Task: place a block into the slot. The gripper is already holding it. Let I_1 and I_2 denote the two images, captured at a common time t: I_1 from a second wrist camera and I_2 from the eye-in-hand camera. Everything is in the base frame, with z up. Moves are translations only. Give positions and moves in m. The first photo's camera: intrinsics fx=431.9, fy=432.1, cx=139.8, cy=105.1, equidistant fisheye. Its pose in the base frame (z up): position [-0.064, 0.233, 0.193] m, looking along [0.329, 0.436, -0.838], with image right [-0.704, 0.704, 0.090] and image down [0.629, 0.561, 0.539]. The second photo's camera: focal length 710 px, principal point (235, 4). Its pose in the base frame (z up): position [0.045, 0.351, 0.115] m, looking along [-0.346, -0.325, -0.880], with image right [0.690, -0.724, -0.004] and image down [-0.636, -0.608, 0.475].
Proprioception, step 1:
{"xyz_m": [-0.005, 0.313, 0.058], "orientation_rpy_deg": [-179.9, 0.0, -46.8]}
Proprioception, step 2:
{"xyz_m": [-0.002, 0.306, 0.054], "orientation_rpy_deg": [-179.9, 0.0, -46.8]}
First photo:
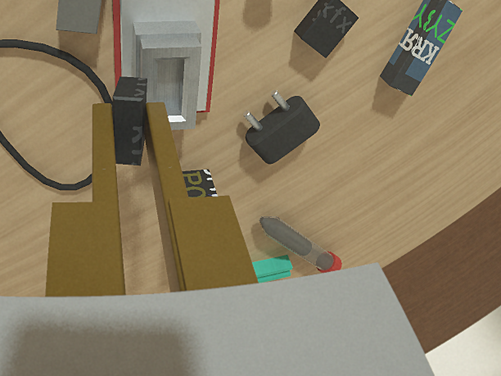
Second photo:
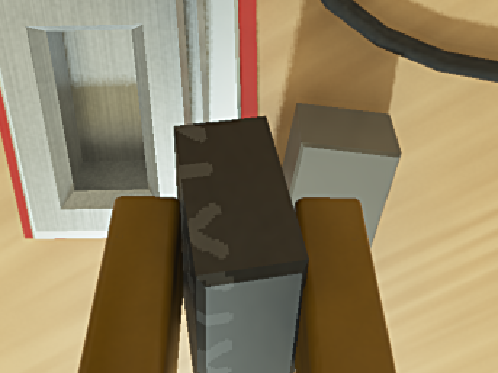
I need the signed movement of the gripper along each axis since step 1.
[0.003, -0.007, -0.004]

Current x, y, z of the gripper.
[-0.002, 0.306, 0.054]
